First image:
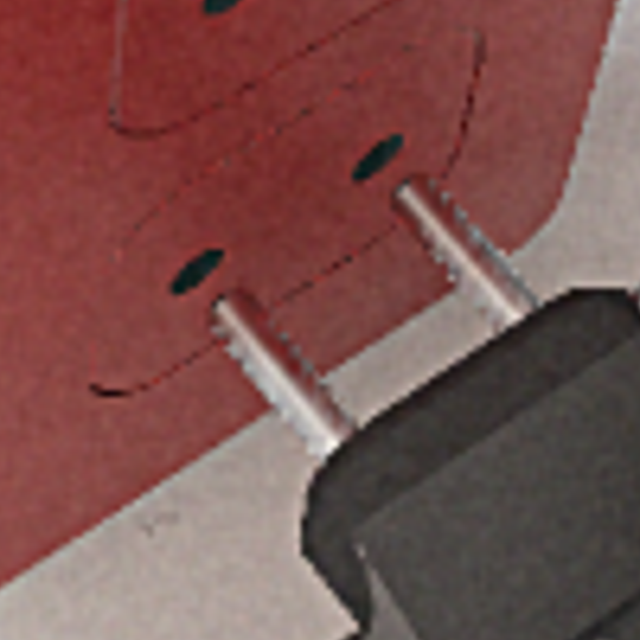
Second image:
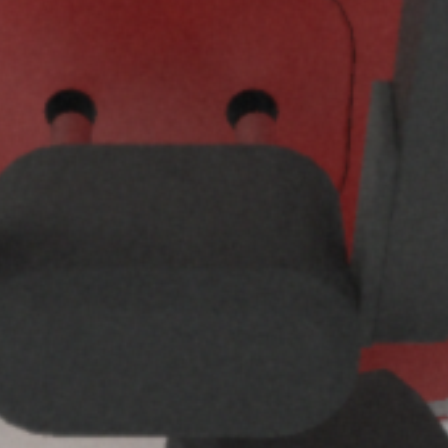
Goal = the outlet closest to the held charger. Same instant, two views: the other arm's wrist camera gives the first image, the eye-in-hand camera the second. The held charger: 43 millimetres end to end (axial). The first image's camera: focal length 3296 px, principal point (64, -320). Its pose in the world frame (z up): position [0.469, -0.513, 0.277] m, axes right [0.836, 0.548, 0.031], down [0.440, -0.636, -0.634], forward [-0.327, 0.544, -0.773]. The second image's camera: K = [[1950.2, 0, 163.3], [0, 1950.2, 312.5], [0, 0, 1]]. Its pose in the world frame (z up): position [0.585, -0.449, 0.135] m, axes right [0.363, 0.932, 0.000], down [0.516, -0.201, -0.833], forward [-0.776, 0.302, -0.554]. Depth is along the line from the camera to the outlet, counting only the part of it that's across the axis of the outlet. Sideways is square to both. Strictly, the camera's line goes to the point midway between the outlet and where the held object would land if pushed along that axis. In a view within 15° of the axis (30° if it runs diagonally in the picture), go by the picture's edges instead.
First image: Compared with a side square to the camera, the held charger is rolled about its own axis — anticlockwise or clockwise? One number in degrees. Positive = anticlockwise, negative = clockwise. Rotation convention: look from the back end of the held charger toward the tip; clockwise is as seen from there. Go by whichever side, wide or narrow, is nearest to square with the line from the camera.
-23
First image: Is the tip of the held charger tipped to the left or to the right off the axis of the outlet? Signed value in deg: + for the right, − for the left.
0
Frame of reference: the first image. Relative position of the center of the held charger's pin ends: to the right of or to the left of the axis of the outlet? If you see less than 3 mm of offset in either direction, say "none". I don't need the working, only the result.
none
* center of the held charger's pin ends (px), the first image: (316, 244)
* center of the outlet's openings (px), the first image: (287, 214)
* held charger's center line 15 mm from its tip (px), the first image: (433, 381)
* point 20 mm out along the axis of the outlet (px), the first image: (442, 396)
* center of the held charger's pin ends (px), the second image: (163, 129)
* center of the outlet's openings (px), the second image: (161, 112)
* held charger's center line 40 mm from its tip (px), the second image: (163, 349)
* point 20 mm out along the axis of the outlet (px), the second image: (160, 209)
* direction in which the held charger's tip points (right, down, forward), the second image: [0.00, -0.55, 0.83]
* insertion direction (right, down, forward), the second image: [0.00, -0.55, 0.83]
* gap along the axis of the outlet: 4 mm
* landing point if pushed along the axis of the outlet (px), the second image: (163, 113)
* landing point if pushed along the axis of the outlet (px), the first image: (290, 213)
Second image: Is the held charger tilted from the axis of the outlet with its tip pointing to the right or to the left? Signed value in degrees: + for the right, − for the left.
0
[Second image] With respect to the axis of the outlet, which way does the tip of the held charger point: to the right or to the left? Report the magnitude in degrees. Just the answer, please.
0°
